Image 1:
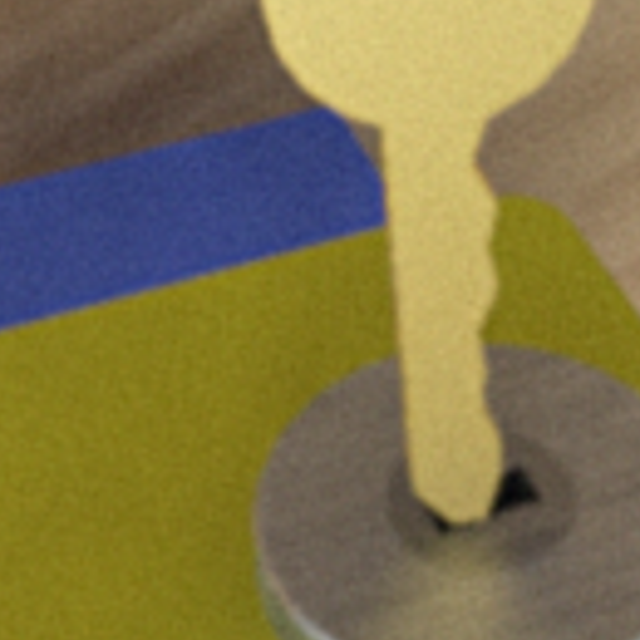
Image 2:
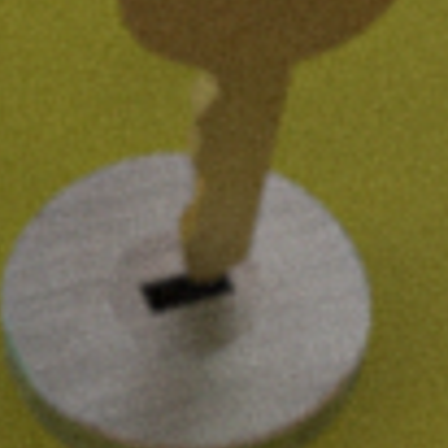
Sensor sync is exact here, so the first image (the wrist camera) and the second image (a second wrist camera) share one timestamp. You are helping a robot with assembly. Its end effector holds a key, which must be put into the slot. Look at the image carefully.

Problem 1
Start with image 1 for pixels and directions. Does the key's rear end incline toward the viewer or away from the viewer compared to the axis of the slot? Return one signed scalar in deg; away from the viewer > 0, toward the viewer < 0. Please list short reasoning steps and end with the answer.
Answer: If it were straight, the key would be seen about 41° from end-on
It's seen about 49° from end-on
Its rear end leans 49 - 41 = 8° away from the viewer, so its tip points toward the viewer
Answer: 8

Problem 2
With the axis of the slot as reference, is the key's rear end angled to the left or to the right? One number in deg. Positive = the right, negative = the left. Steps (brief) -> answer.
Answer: Tip at (465, 507)
30 mm back along its center line: (436, 97)
If it were straight, that would be at (468, 136)
The difference has a component of 33.5 px to the left
At about 18.13 px/mm, that's 33.5 / 18.13 = 1.8 mm
Its rear end leans asin(1.8 / 30) = 3° that way, so its tip points to the right
Answer: -3

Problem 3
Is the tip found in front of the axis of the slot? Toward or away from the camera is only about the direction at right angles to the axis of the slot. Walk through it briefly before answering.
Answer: Image 1: tip at (465, 507), slot at (481, 499)
Image 2: tip at (201, 266), slot at (187, 289)
Let g be the gap along the axis, d the offset away from image 1's camera, and s the offset to the right in image 1
s ≈ -1.0 mm
In image 1 it looks -0.5 mm out along the axis: 0.66 g + 0.75 d = -0.5
In image 2 it looks 1.9 mm out along the axis: 0.59 g - 0.8 d + 0.02 s = 1.9
Solving: g = 1.1 mm, d = -1.6 mm
Answer: Yes

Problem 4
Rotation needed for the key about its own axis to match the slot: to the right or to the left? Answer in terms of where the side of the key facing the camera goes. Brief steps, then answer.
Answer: Across its tip, its midline runs from (450, 509) to (480, 504)
Matched to the slot, that would run from (451, 512) to (479, 502)
So it's rolled about 12° to the left
Answer: Right
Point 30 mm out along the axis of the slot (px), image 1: (486, 134)
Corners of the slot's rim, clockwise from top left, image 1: (420, 498), (521, 465), (543, 500), (439, 534)
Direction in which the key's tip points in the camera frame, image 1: [0.07, 0.87, 0.49]
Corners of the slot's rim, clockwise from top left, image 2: (137, 285), (222, 262), (236, 292), (151, 317)
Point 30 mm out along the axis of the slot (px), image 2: (202, 22)
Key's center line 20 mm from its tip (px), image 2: (228, 127)
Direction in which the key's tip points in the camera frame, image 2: [-0.12, 0.57, 0.81]
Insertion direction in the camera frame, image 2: [-0.06, 0.68, 0.73]
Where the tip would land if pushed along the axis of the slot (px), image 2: (201, 274)
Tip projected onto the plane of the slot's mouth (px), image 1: (465, 518)
